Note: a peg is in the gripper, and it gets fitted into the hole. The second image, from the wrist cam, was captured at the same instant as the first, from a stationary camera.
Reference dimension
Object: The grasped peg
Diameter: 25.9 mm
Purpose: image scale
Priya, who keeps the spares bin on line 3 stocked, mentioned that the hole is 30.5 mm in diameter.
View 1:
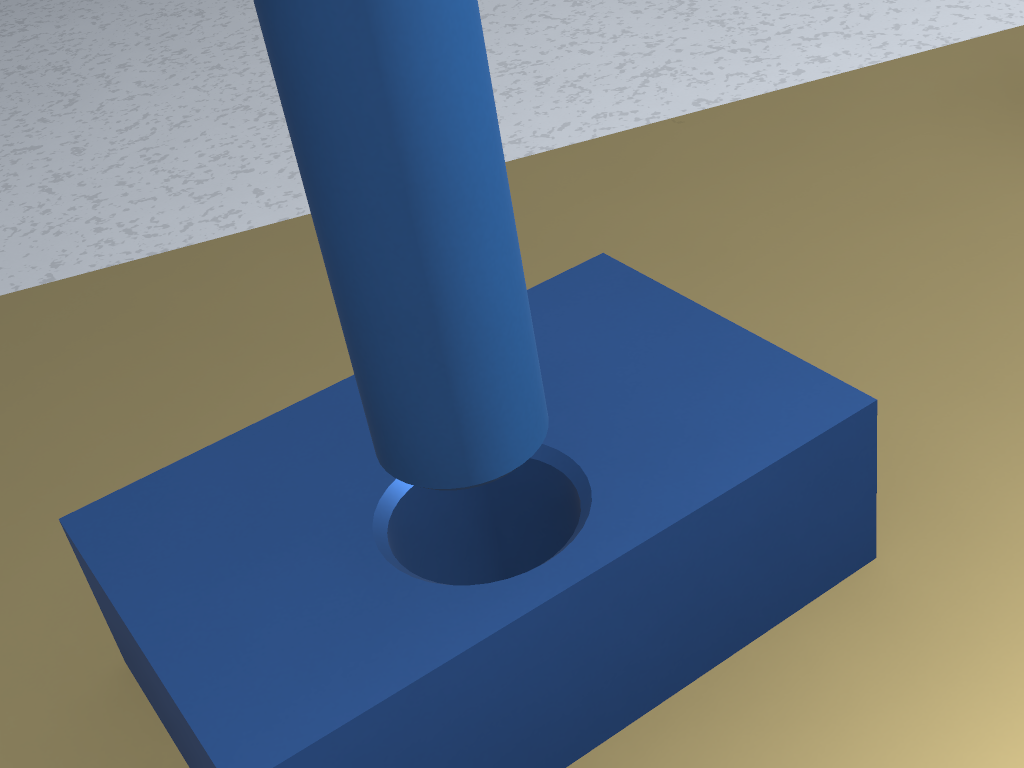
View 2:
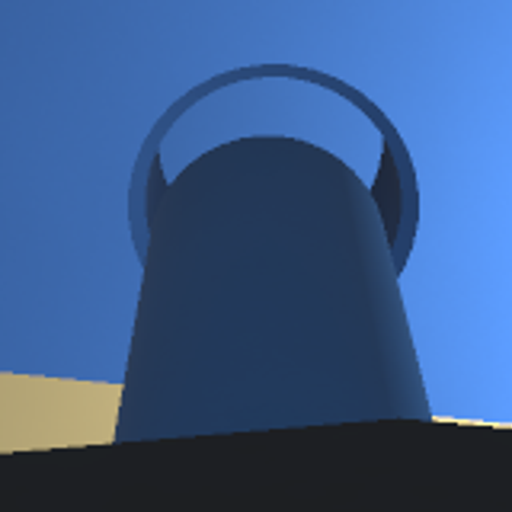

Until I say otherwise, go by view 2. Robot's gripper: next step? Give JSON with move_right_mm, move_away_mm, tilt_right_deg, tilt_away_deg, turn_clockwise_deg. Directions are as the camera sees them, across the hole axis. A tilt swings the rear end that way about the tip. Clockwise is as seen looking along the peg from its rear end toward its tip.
{"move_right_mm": 0.9, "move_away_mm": -0.5, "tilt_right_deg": 0, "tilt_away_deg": 0, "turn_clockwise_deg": 0}
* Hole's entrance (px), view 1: [481, 507]
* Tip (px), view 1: [463, 442]
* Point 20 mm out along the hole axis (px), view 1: [458, 403]
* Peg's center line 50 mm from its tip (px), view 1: [395, 132]
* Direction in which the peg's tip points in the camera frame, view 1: [0.15, 0.81, 0.57]
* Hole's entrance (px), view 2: [273, 207]
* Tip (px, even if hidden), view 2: [267, 245]
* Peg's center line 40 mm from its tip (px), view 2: [272, 380]
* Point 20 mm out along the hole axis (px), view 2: [276, 258]
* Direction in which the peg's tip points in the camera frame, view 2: [0.00, -0.15, 0.99]
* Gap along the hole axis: 13.5 mm
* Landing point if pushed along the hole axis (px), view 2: [266, 211]
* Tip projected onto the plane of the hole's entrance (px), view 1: [479, 511]
